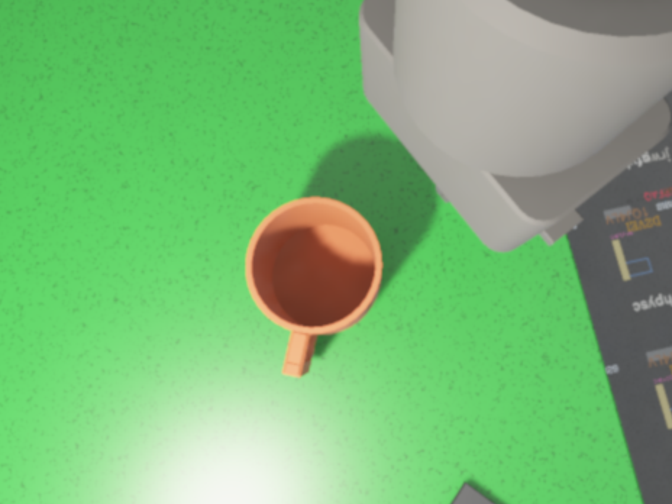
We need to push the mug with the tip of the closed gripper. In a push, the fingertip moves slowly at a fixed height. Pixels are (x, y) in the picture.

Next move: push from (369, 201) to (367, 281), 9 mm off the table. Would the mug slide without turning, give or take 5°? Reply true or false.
false
